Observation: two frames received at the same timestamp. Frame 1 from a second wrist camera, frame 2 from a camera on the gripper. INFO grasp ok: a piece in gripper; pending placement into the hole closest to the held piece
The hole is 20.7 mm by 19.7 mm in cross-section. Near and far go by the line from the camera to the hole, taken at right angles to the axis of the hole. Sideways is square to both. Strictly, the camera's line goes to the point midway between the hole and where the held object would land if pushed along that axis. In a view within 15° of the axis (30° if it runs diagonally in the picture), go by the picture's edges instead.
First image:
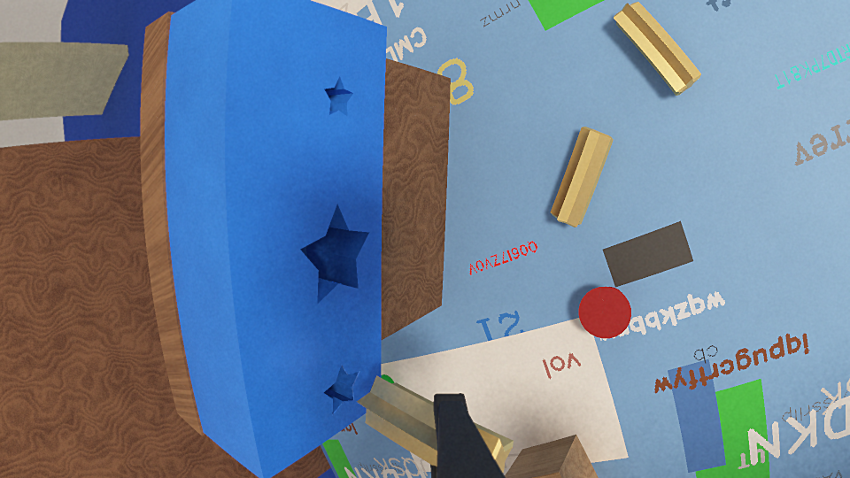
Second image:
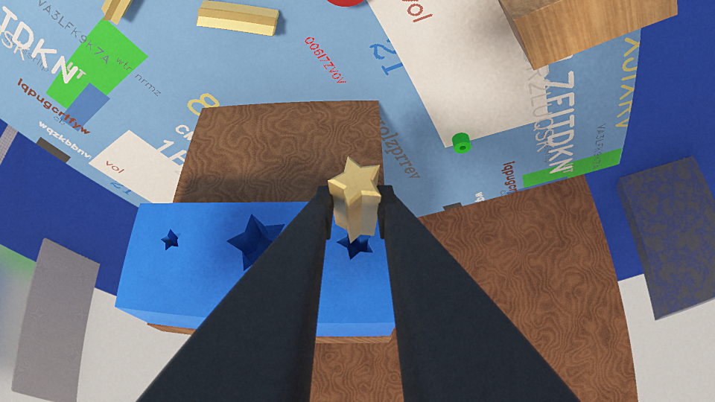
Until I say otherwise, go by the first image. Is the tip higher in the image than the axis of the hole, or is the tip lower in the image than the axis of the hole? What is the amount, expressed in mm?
higher, 2 mm
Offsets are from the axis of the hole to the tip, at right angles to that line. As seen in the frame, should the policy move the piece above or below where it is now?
Below
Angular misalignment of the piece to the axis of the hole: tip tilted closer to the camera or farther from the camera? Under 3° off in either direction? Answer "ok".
farther
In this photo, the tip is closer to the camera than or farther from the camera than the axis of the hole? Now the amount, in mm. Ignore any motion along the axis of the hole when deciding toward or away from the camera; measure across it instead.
farther, 3 mm
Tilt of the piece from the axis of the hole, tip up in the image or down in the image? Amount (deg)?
up, 7°
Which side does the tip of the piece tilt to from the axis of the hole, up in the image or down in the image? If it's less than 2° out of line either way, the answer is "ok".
up
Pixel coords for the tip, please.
x=375, y=397
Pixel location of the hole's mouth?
x=342, y=389
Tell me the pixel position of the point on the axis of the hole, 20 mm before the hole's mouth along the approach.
x=383, y=406
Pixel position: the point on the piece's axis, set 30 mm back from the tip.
x=434, y=431
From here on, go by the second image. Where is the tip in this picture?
x=356, y=224
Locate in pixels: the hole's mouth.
x=356, y=241
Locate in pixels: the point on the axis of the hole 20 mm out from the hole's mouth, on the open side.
x=356, y=224
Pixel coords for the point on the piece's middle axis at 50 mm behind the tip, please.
x=356, y=185
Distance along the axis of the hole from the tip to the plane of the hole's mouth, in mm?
14 mm
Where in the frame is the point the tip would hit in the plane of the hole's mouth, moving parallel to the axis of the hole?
x=356, y=236
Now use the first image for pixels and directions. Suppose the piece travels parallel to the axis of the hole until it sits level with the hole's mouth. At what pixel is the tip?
x=348, y=386
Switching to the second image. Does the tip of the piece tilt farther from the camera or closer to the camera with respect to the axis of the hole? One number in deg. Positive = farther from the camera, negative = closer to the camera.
+10
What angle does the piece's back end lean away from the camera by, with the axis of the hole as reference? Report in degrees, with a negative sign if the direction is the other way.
-10
